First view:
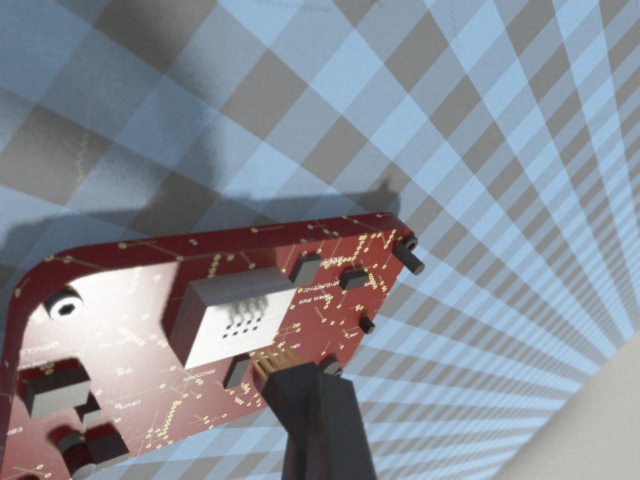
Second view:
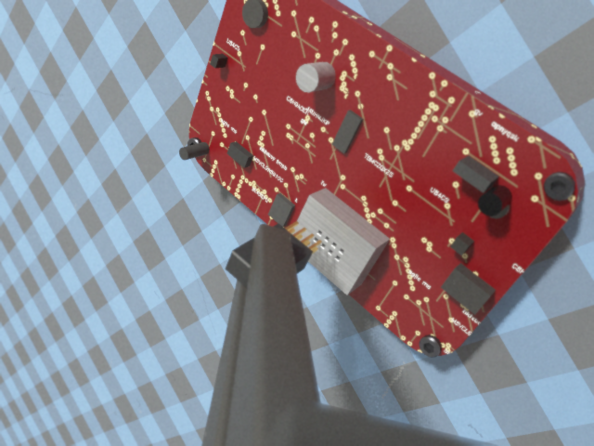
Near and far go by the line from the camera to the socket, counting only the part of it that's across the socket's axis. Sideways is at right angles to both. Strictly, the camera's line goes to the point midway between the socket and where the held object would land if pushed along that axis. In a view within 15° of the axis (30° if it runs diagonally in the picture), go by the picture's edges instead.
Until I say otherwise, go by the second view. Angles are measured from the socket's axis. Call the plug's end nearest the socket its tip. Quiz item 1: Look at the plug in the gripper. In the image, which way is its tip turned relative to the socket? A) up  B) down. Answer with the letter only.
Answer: A

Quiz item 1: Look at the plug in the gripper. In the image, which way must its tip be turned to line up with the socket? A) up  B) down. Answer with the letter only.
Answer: B

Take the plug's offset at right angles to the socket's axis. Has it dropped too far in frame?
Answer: No

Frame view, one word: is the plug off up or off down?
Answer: up
